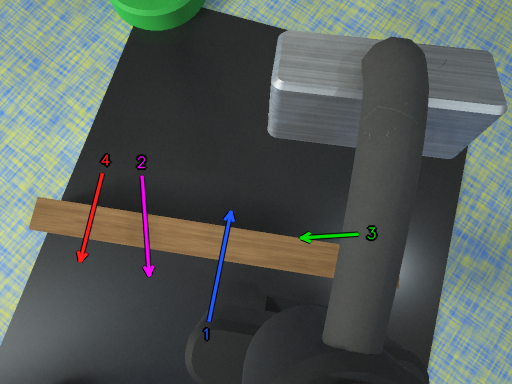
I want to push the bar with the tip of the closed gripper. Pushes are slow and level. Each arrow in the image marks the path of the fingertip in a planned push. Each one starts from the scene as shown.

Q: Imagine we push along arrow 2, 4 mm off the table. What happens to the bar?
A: It slides, and turns counterclockwise by about 20° (seen from above).

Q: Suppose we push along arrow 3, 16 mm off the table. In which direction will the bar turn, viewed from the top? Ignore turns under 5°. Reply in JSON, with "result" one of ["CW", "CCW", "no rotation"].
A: {"result": "no rotation"}
